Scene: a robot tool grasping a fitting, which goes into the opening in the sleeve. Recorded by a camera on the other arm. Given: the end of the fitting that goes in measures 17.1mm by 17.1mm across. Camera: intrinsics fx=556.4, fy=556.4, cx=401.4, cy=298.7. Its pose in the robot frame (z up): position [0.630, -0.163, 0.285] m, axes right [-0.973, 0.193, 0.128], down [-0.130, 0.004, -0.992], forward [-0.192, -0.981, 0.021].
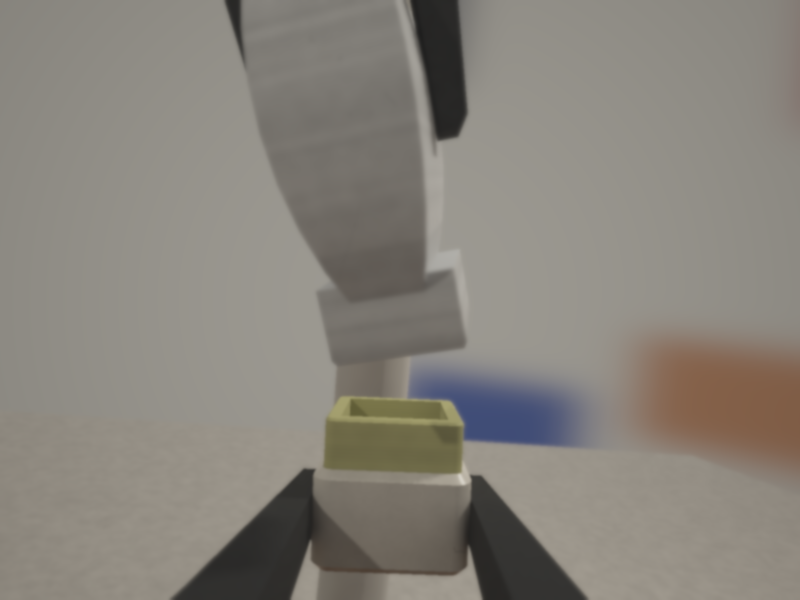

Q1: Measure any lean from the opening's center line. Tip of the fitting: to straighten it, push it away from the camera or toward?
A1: Toward
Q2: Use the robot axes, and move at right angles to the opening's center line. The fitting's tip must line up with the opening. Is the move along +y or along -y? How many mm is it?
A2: -y, 23 mm
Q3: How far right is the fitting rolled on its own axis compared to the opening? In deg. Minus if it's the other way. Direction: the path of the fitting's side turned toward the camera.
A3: -9
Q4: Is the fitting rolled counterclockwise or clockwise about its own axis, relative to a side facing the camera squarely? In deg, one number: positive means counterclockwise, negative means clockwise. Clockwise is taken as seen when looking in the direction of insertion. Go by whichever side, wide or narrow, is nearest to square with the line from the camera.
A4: -11
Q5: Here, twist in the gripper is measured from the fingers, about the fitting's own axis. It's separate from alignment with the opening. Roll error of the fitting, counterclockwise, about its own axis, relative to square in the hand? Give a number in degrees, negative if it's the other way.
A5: -9
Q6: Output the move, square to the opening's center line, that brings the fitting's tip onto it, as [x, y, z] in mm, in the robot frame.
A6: [-3.0, -22.7, 0.0]
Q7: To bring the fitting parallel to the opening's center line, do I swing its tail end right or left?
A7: right
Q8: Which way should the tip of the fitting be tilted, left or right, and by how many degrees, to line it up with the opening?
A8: Left, 13 degrees
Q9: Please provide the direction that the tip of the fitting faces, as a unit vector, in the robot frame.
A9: [-0.35, -0.14, -0.93]
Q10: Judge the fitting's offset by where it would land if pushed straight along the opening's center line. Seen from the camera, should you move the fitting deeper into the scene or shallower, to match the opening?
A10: Deeper
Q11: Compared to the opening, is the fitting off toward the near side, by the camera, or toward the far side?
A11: Toward the near side, 23 mm.
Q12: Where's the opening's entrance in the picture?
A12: (395, 408)
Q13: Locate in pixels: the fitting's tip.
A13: (408, 338)
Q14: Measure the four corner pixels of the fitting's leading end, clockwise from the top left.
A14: (363, 331), (468, 315), (464, 348), (337, 366)
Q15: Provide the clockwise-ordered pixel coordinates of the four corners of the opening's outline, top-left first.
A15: (350, 398), (440, 401), (448, 420), (341, 415)
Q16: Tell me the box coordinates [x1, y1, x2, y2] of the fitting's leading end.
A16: [337, 315, 468, 366]
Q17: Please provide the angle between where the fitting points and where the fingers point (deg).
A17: 8°
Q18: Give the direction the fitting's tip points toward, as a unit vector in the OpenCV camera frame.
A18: [0.19, 0.96, 0.19]
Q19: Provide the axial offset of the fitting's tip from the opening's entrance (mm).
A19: 14 mm
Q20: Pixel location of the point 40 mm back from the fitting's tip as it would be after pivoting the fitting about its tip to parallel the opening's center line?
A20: (419, 51)
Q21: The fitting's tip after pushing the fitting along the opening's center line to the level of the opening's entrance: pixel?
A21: (404, 438)
